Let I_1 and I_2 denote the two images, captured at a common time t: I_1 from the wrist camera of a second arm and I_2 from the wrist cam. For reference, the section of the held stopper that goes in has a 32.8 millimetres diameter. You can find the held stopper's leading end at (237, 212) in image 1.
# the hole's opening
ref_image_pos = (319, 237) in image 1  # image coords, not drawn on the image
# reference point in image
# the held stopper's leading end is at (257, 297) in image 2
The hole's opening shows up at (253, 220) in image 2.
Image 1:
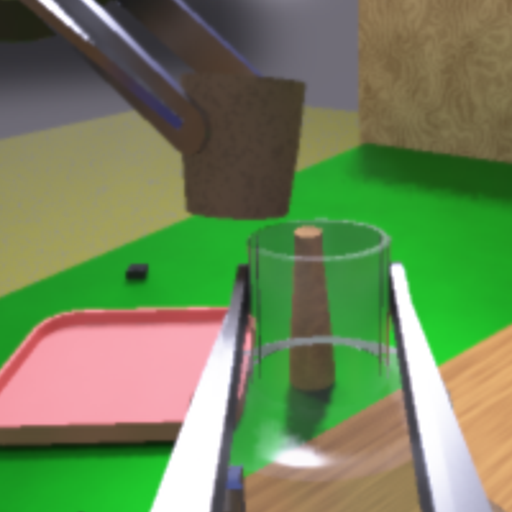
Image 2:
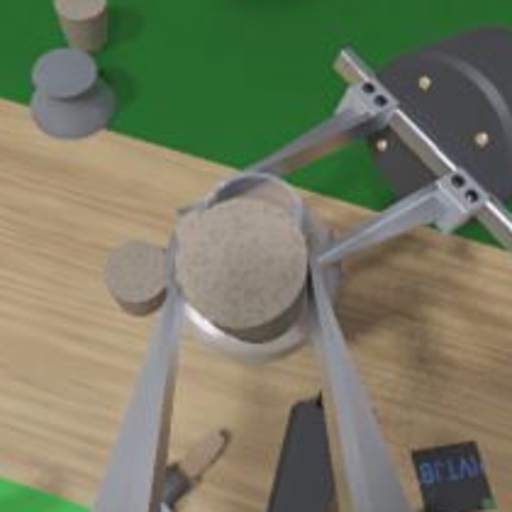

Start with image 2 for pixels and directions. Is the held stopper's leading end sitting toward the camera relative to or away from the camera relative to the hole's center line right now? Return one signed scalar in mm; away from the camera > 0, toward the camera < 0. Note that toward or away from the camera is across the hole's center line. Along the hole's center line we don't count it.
-27.3
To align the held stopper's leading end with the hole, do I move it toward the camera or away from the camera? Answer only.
Away
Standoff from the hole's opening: 3.4 mm
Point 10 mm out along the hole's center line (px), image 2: (253, 208)
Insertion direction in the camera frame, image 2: [0.01, 0.45, 0.89]
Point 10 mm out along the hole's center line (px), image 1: (318, 200)
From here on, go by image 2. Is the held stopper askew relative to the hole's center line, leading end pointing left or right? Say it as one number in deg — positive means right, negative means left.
+7
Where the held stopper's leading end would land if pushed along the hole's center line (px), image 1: (238, 223)
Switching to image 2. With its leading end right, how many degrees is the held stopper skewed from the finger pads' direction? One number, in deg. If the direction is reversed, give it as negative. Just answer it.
+7
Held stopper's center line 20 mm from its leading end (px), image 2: (249, 279)
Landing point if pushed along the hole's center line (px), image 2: (257, 300)
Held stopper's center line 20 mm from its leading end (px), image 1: (241, 141)
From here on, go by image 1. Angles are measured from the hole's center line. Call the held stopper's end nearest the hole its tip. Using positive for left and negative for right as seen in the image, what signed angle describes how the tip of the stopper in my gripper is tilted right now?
4°
